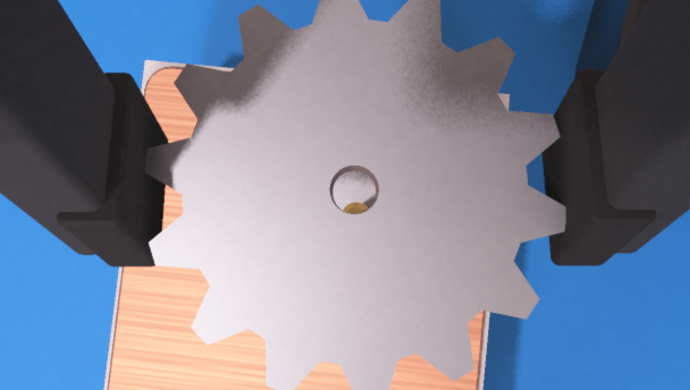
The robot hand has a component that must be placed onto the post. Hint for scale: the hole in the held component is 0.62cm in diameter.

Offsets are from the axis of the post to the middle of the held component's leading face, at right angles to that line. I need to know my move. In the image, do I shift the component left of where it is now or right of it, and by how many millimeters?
Left of it, 2 mm
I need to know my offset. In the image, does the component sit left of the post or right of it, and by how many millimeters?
Right of it, 2 mm
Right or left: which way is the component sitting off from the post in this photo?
right
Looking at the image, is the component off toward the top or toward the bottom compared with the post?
It's off toward the top of the image.
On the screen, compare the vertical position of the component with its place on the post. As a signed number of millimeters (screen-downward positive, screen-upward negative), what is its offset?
-3 mm
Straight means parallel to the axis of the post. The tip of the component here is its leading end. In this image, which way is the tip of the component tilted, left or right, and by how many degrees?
Left, 2.6 degrees
